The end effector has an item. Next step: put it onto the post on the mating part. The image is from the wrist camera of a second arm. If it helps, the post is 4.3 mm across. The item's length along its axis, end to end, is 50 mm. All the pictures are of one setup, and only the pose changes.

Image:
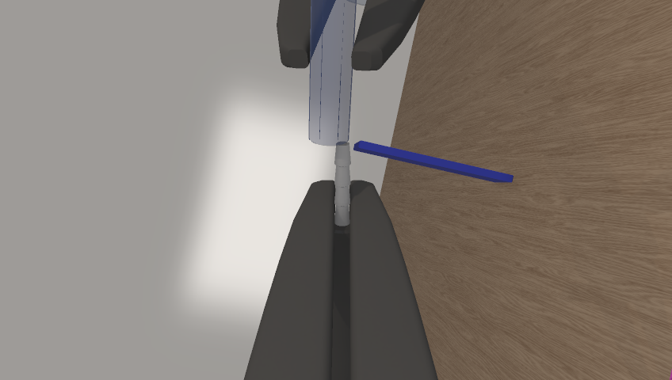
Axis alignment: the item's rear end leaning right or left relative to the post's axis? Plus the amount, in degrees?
2° right

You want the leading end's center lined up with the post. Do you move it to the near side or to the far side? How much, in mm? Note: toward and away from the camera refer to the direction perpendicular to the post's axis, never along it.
0.8 mm to the far side

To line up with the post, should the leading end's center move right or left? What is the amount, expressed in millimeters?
3.6 mm right

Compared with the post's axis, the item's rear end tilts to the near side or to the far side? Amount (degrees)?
1° to the near side
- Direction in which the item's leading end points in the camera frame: [-0.04, 0.90, 0.44]
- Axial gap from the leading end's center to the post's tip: 1.5 mm

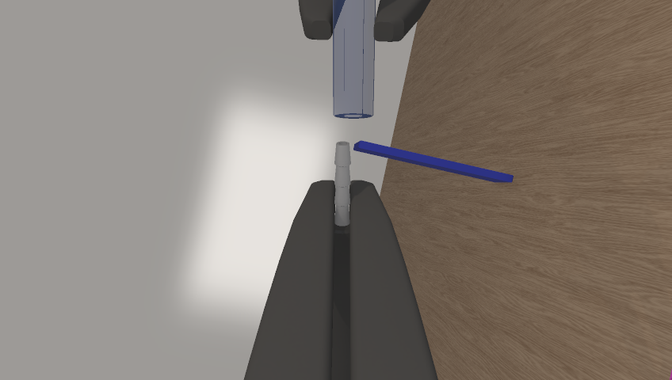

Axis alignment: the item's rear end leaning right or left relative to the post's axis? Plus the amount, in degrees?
0°

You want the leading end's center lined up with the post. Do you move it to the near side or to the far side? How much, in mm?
1.6 mm to the near side

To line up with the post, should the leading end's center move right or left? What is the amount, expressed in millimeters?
2.6 mm left

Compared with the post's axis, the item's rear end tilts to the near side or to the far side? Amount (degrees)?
9° to the far side
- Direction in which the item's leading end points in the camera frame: [0.00, 0.96, 0.28]
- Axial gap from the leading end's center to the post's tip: 6.8 mm

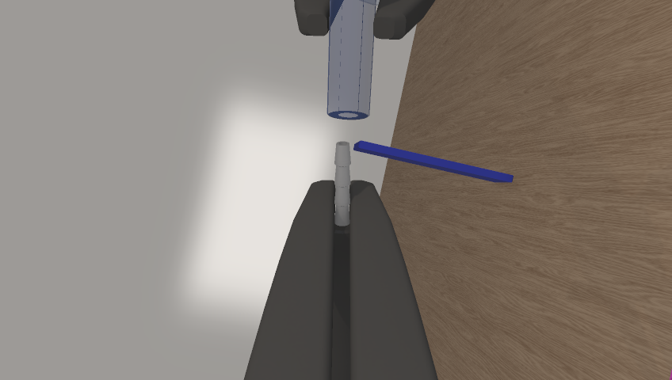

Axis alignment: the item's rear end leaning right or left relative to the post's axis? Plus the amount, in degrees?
2° right

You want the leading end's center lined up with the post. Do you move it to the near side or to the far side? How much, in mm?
4.6 mm to the far side

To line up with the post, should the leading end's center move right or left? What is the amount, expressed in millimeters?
1.3 mm left

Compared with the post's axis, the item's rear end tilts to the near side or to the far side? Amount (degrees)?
4° to the far side
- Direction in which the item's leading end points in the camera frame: [-0.03, 0.93, 0.37]
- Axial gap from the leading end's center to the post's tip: 8.9 mm

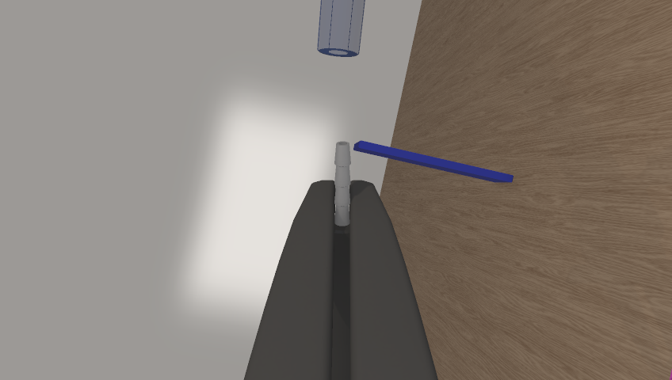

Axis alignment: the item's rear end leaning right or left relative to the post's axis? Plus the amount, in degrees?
5° right

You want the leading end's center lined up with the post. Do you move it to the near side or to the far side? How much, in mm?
2.8 mm to the near side

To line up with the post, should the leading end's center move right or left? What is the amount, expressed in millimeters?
1.3 mm right

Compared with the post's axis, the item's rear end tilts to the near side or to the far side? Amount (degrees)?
1° to the near side
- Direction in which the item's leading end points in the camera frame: [-0.09, 0.89, 0.45]
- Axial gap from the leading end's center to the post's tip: 22.2 mm

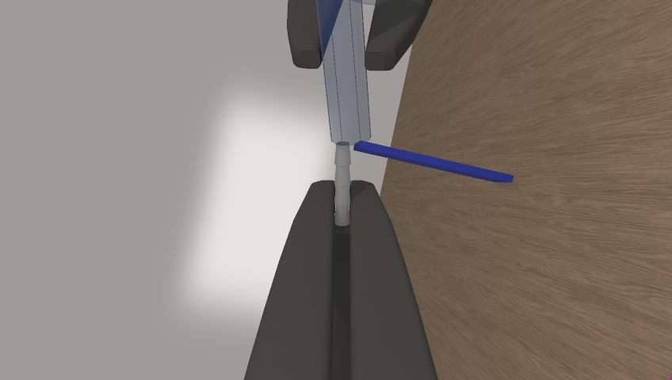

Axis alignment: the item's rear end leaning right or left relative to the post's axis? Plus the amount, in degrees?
5° left

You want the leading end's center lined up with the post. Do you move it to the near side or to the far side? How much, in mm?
0.6 mm to the far side

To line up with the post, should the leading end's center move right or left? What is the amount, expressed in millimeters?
2.1 mm left

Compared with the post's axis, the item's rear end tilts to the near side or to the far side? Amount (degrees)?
1° to the near side
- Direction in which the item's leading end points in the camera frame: [0.09, 0.89, 0.44]
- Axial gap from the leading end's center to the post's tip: 1.5 mm
